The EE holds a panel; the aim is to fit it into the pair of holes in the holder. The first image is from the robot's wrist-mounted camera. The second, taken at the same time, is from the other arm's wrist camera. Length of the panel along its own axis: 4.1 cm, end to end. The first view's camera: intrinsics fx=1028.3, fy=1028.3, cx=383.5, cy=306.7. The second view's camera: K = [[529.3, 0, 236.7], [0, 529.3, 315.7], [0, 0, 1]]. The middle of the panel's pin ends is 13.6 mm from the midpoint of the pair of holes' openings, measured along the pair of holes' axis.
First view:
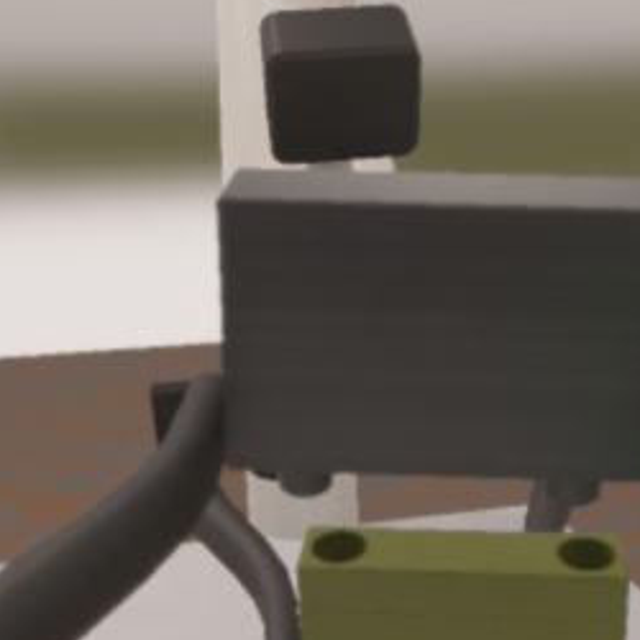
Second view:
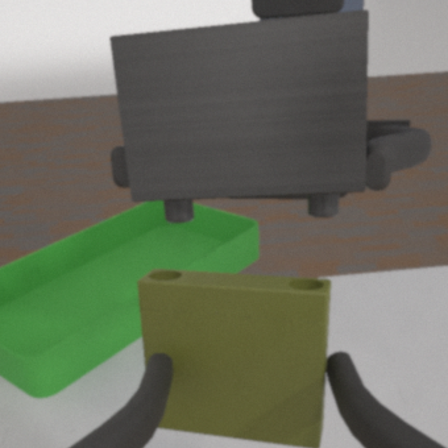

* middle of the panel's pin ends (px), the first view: (438, 490)
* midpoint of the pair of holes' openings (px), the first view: (461, 550)
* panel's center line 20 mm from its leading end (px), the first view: (445, 350)
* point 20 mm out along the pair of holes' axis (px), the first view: (460, 423)
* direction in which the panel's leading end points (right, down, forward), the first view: [-0.02, 0.93, 0.37]
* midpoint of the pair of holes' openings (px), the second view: (233, 279)
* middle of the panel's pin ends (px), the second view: (250, 218)
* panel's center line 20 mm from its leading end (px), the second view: (245, 130)
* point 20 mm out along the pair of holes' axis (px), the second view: (232, 195)
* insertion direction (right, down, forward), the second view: [0.01, 0.93, 0.37]
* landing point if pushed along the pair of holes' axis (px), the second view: (250, 272)
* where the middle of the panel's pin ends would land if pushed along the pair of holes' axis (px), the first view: (439, 577)
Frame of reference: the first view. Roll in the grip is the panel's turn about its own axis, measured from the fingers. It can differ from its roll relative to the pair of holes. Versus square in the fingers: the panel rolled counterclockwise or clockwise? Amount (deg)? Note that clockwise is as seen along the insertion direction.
0 degrees
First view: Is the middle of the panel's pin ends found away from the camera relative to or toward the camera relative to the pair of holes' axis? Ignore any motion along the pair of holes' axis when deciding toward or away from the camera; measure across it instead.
toward
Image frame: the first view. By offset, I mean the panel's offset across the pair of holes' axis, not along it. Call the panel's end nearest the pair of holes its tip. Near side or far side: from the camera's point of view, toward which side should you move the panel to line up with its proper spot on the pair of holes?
Far side
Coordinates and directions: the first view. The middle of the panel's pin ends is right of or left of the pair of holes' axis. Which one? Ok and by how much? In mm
left, 3 mm
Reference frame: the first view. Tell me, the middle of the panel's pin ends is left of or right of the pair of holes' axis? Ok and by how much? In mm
left, 3 mm
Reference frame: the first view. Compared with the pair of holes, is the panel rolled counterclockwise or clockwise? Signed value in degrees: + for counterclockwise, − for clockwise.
5
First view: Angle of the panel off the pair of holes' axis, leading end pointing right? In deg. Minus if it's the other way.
-3
